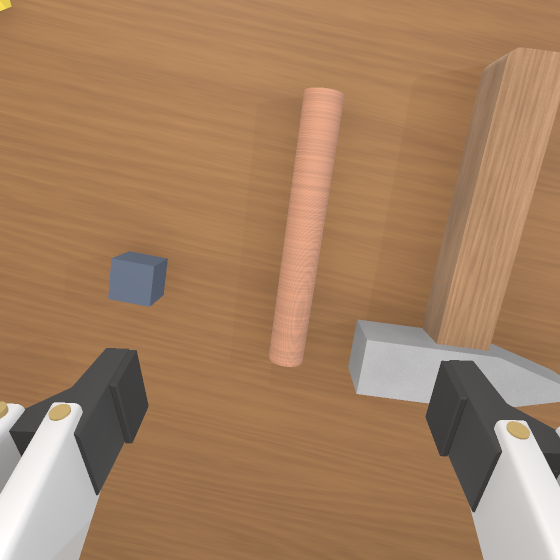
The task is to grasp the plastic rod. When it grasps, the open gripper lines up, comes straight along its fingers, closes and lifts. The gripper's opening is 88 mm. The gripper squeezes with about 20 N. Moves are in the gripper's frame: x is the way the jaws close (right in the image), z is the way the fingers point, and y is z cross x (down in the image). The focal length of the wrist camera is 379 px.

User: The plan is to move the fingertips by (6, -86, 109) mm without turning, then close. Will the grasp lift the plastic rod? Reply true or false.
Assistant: false
